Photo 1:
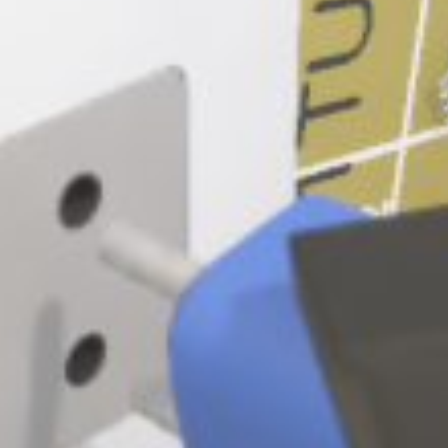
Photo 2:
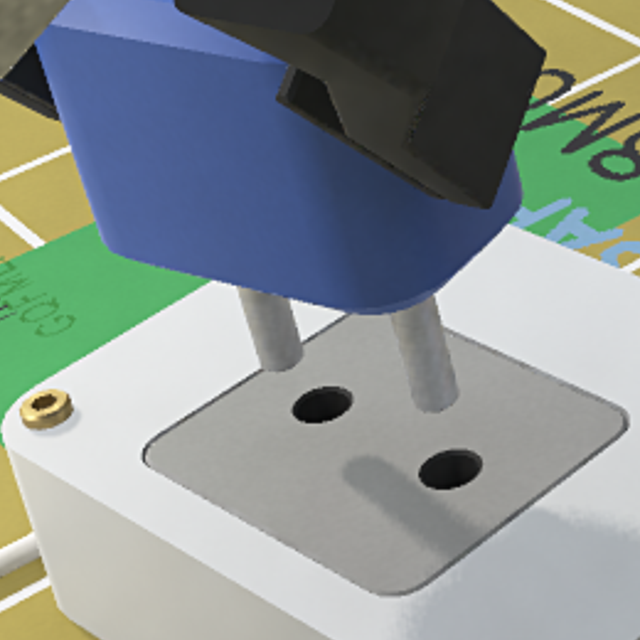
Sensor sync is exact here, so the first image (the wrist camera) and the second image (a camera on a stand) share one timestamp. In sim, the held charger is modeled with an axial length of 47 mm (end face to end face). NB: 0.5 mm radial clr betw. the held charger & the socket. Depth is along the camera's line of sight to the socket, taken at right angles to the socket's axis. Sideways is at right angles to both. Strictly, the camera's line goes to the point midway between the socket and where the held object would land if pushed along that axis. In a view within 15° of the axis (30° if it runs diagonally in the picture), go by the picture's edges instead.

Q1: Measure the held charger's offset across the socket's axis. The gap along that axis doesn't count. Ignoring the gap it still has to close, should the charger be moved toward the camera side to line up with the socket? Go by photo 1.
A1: No
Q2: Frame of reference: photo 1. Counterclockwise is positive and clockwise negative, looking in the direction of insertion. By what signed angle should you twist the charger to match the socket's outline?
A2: -10.6°
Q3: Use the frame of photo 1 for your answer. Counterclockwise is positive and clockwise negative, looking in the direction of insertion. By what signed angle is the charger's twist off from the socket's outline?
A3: +10.6°
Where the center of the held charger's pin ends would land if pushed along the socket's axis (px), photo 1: x=72, y=288
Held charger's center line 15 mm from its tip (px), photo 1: x=241, y=384
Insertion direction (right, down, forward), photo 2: [0.08, 0.87, 0.48]
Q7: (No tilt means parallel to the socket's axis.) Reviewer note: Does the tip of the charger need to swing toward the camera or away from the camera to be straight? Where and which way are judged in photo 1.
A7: The tip needs to swing 2.1° toward the camera.
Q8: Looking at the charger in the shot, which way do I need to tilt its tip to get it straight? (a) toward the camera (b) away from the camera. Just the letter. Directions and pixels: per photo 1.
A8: a
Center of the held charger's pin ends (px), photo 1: x=126, y=318
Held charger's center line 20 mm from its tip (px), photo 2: x=310, y=208
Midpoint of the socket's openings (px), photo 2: x=385, y=436
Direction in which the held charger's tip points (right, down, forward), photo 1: [-0.59, -0.24, 0.77]
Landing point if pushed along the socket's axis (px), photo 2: x=373, y=444
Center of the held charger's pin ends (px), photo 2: x=358, y=381
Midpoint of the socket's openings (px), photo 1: x=83, y=282
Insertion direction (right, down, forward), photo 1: [-0.62, -0.25, 0.75]
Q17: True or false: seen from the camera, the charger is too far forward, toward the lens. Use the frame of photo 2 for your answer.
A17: True
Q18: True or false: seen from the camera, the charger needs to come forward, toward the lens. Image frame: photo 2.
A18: False
